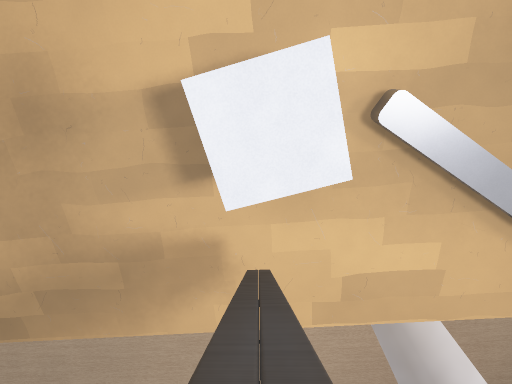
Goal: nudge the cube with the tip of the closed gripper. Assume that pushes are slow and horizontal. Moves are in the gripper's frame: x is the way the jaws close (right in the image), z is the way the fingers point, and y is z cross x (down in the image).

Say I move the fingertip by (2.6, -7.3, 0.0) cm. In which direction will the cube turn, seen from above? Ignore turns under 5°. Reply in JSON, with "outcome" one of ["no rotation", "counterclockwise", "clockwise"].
{"outcome": "counterclockwise"}

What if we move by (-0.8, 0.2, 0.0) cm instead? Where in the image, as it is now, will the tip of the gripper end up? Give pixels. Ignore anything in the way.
(243, 287)

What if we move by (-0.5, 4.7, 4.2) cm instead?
(252, 298)

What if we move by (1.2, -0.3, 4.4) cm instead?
(277, 232)

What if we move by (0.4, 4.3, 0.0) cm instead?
(267, 347)

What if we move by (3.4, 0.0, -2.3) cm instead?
(339, 319)

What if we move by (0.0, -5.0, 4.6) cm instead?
(257, 161)

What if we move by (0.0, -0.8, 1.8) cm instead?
(258, 250)

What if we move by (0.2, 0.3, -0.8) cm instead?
(263, 300)
